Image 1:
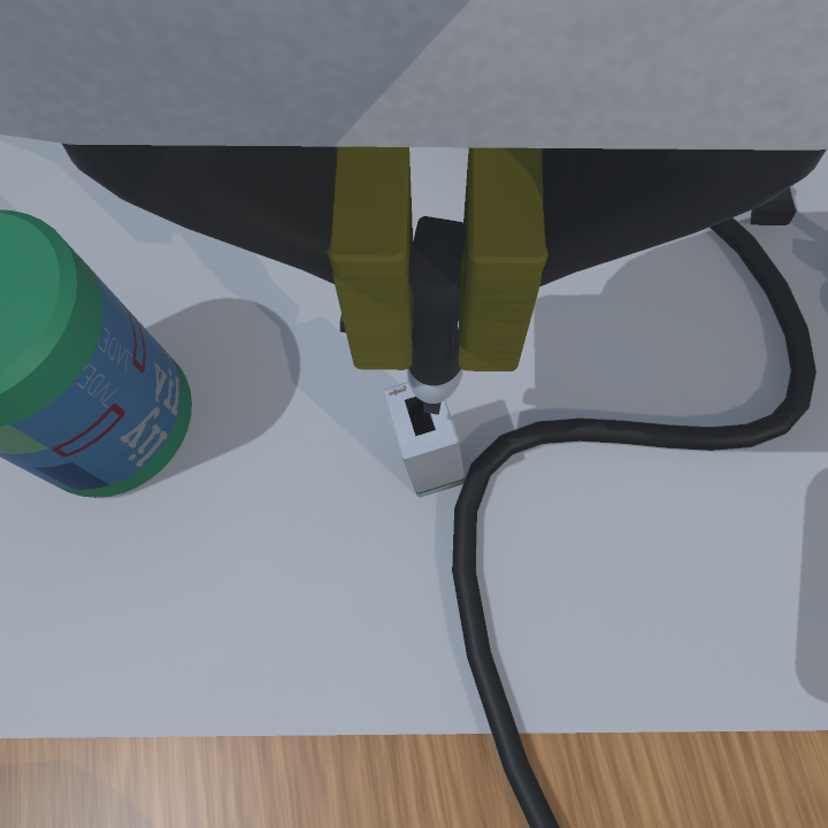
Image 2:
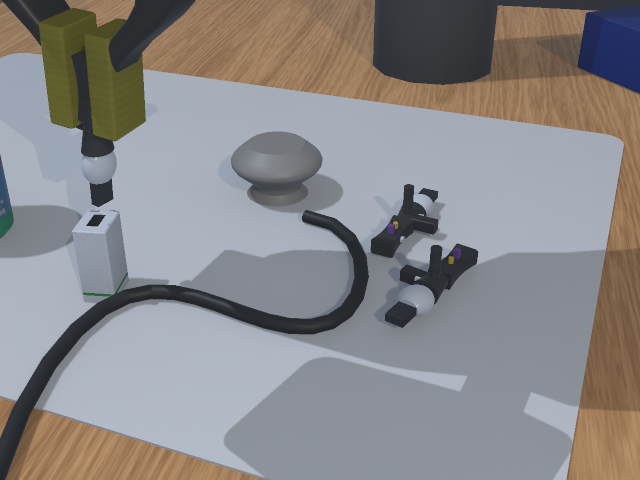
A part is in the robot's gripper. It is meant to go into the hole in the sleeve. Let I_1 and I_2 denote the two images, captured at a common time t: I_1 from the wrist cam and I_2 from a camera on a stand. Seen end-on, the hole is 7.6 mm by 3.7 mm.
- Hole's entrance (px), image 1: [419, 414]
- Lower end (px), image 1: [434, 397]
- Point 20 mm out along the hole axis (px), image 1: [407, 371]
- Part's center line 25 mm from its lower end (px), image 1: [435, 338]
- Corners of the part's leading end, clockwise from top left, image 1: [430, 379], [445, 382], [438, 415], [423, 412]
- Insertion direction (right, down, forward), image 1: [0.11, 0.37, 0.92]
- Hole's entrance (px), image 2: [96, 220]
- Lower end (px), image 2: [102, 202]
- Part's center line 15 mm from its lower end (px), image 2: [98, 161]
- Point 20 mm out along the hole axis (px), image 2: [87, 164]
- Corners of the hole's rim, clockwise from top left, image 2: [94, 214], [105, 215], [97, 226], [86, 225]
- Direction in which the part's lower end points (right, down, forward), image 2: [-0.07, 0.83, 0.55]
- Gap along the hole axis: 7.3 mm
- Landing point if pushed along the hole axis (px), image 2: [105, 221]
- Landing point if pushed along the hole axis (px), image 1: [437, 412]

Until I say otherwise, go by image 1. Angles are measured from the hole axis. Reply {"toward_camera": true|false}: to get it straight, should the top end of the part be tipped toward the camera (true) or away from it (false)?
{"toward_camera": false}

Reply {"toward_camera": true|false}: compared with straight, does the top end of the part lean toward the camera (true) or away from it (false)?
{"toward_camera": true}

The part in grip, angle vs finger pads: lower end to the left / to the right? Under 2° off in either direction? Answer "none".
none

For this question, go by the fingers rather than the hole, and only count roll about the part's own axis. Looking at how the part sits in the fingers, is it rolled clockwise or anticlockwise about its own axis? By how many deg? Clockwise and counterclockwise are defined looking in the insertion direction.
10° clockwise

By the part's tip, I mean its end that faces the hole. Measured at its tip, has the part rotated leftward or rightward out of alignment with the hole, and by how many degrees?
Leftward, 4°

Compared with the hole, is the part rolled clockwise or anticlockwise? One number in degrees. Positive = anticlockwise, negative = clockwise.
-28

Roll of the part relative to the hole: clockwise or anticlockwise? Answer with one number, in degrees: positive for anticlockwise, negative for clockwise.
-28

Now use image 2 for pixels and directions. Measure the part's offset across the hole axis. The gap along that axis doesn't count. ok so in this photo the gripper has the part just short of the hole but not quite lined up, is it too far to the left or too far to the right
too far to the right

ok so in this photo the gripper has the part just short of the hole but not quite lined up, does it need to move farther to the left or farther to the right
farther to the left

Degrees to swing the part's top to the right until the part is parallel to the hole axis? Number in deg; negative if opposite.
-3
